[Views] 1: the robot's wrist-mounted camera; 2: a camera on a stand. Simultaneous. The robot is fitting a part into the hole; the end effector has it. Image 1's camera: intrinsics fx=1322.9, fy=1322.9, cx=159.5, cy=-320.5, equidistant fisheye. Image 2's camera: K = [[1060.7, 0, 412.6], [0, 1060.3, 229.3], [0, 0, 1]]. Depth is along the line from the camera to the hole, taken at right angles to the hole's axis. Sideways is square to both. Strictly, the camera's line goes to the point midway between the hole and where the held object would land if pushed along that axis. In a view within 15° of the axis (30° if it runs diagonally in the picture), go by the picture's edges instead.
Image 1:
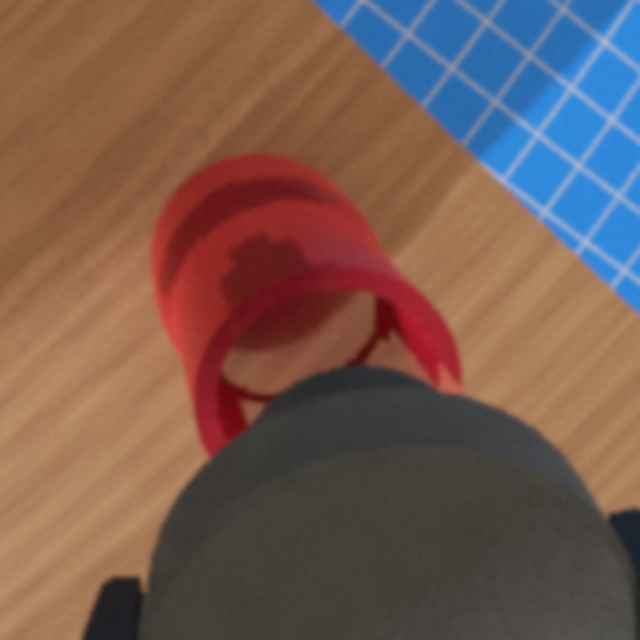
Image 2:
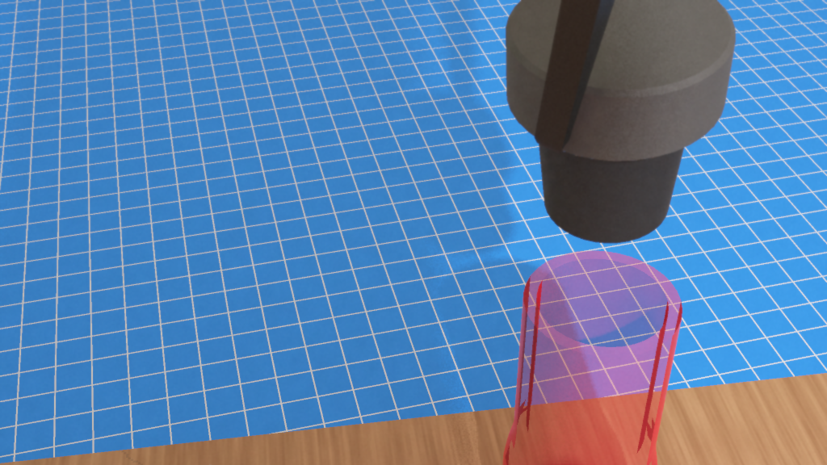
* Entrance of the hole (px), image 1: (330, 394)
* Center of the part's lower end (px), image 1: (355, 471)
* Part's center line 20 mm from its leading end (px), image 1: (370, 545)
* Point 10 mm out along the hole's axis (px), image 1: (343, 418)
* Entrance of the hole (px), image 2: (602, 300)
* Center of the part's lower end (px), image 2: (606, 199)
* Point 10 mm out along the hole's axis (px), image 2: (606, 268)
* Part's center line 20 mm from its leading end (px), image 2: (611, 128)
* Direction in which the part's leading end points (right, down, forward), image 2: [0.07, 0.72, 0.69]
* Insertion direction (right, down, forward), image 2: [0.01, 0.78, 0.62]
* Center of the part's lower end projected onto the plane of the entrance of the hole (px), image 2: (592, 304)
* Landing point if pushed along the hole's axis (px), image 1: (312, 386)

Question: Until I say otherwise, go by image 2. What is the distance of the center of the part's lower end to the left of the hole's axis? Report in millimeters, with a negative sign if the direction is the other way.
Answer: 2.2

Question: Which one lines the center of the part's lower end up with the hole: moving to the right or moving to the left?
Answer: Right

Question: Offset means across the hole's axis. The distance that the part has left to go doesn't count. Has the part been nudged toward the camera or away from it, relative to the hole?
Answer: Toward it

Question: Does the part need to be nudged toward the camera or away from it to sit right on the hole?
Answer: Away from it

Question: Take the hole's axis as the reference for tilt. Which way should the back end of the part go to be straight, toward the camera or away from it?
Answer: Away from the camera, by 6°.

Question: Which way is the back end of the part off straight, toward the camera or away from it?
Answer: Toward the camera, by 6°.
